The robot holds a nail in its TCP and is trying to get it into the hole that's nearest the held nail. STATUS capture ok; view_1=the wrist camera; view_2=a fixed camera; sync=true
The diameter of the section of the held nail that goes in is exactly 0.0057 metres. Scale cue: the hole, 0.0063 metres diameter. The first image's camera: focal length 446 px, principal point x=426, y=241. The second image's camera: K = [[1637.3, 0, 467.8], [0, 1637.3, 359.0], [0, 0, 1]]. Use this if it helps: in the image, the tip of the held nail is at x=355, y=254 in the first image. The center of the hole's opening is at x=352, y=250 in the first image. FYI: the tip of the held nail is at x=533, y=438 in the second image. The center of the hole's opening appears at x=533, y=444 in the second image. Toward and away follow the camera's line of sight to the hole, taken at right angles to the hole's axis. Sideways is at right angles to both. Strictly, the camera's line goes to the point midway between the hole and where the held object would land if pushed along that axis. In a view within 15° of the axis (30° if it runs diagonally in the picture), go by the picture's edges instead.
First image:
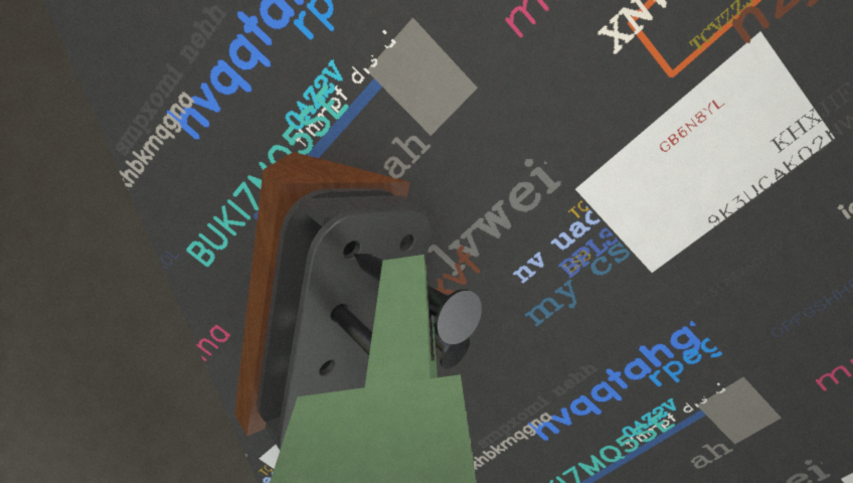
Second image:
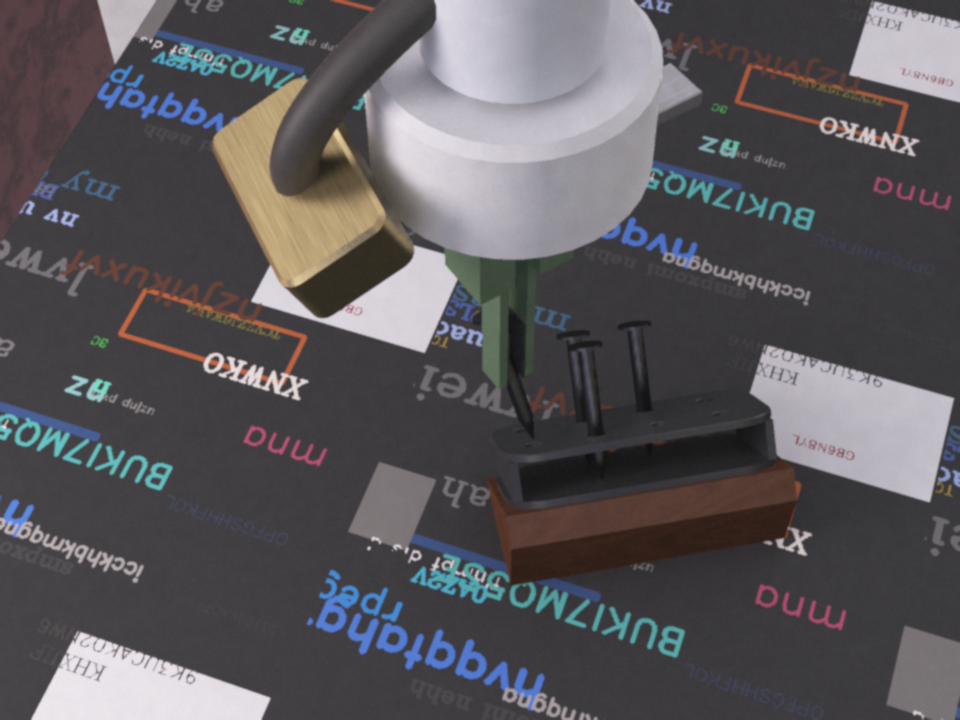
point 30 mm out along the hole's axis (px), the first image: x=414, y=300
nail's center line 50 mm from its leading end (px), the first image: x=459, y=317
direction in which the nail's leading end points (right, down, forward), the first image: [-0.58, -0.25, 0.77]
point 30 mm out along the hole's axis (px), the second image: x=522, y=363
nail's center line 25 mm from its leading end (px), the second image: x=511, y=377
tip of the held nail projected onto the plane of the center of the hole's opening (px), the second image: x=534, y=444
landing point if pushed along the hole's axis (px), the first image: x=350, y=251
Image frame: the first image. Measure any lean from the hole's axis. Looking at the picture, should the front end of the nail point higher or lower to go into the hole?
higher
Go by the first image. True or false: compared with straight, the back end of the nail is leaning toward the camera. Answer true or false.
true
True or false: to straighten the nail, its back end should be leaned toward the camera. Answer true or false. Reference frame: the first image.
false
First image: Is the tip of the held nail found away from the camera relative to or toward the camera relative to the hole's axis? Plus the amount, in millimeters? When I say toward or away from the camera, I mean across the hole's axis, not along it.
toward, 0.2 mm
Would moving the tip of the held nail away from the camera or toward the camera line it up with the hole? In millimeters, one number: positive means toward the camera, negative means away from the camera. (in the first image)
-0.2
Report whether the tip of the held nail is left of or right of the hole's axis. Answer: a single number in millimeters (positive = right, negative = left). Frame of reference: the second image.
0.4
